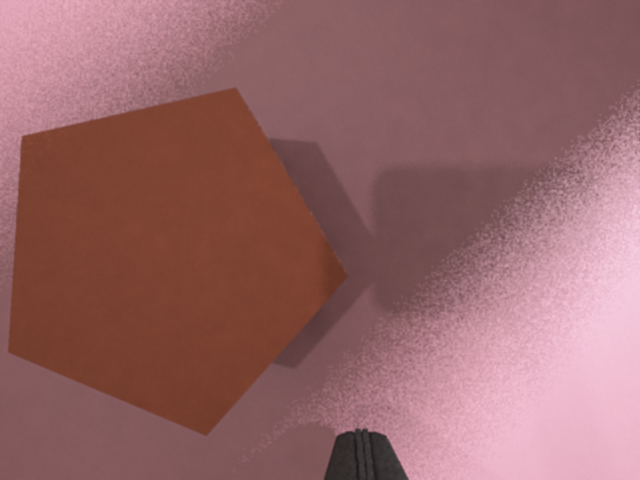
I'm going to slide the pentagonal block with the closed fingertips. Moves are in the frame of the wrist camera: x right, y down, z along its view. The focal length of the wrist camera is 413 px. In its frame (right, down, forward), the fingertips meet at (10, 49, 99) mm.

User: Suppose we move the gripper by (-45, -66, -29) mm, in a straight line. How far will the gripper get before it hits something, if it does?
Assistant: About 28 mm
